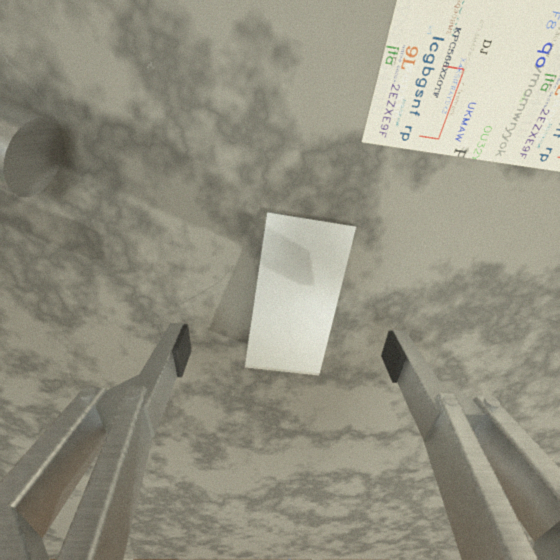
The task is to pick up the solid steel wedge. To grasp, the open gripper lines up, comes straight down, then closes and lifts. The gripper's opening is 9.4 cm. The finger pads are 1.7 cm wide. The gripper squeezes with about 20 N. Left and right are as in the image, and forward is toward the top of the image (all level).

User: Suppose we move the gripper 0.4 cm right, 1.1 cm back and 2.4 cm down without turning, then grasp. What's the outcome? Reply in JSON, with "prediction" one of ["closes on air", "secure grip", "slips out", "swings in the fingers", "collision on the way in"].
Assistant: {"prediction": "closes on air"}

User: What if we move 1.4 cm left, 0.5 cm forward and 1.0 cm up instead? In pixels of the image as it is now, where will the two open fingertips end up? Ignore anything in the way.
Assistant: (151, 343) and (362, 349)

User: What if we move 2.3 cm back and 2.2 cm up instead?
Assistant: (185, 410) and (390, 414)
